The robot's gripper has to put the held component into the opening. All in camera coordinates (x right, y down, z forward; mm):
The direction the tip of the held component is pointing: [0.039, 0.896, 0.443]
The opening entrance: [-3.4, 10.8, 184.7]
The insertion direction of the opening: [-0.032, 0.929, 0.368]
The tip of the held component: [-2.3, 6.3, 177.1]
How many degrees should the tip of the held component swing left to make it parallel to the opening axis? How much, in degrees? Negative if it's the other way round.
4.1
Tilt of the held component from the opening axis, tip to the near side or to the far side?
far side
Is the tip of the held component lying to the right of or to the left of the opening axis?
right
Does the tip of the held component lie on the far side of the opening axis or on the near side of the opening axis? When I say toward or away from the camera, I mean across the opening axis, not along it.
near side
